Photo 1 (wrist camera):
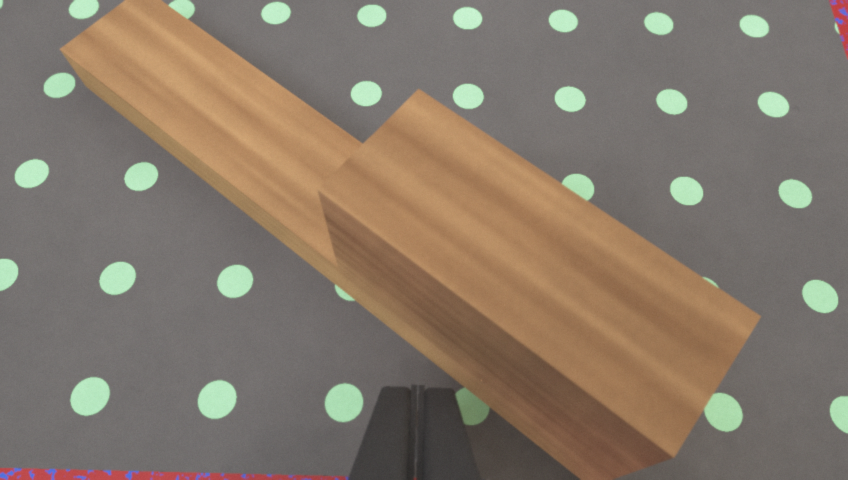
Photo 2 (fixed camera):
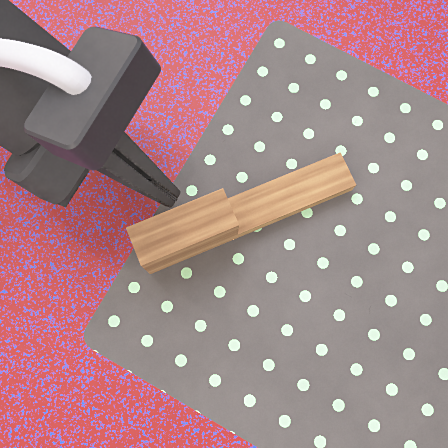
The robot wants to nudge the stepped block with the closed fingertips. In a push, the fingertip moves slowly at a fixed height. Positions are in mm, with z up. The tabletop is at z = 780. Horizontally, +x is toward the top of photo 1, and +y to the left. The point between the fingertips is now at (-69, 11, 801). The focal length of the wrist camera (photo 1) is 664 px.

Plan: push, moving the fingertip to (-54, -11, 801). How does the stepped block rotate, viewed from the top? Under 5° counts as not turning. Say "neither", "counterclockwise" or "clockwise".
counterclockwise

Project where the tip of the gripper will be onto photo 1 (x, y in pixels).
(527, 330)
